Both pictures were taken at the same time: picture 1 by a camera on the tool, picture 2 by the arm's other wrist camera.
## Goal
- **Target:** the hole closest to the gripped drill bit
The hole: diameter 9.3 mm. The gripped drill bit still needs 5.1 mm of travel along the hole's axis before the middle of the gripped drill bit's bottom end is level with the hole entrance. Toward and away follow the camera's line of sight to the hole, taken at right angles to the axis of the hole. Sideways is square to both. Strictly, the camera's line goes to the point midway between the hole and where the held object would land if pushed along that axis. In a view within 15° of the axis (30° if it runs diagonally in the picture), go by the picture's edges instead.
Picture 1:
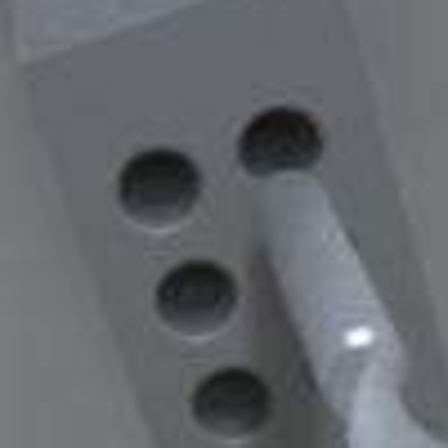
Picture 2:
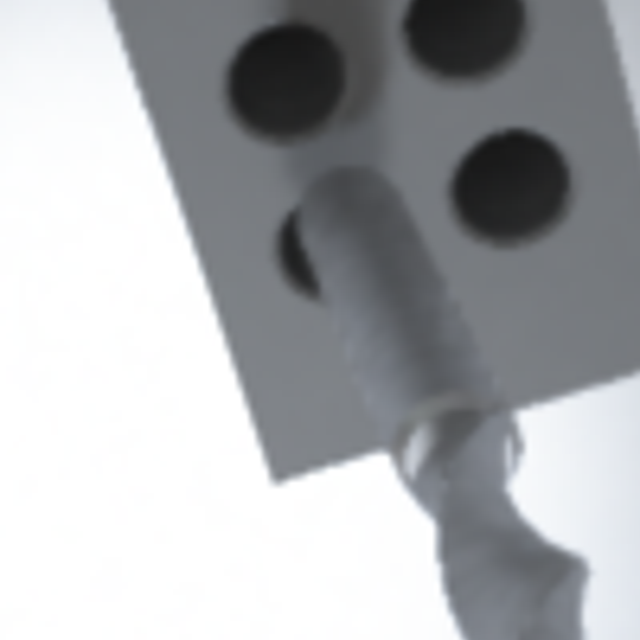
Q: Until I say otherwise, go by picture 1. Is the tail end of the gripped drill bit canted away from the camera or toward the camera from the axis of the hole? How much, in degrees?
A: Away, 1°
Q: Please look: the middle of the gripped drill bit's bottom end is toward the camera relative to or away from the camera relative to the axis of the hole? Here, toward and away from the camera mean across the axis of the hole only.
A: Away
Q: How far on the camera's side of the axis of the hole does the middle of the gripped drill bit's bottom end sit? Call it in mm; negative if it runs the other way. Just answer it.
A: -4
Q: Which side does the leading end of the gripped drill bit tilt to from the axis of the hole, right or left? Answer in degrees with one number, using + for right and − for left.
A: 1
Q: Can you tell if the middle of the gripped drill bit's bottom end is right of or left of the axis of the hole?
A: Left
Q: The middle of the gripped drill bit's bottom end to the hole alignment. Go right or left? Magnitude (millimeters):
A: Right, 2 mm
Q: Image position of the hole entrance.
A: [281, 150]
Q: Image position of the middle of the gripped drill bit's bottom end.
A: [287, 203]
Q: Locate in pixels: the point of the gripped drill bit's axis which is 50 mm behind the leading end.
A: [375, 399]
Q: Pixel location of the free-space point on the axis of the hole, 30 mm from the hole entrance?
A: [327, 241]
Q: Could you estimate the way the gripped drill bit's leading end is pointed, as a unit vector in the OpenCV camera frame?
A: [0.00, -0.40, 0.92]
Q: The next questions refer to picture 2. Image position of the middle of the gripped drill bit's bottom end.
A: [348, 212]
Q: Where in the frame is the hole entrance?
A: [337, 243]
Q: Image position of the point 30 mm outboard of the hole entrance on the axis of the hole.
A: [400, 399]
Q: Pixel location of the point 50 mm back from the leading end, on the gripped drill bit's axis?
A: [474, 489]
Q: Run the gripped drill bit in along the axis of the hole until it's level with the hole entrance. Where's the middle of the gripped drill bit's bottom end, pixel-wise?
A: [338, 189]
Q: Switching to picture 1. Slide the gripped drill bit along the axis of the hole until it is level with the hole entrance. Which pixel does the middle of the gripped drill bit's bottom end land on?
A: [280, 188]
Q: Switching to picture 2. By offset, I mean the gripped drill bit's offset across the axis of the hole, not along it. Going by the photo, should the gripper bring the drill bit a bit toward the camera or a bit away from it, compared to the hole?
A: A bit away from the camera, 4 mm.
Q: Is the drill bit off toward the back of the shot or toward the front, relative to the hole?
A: Toward the front
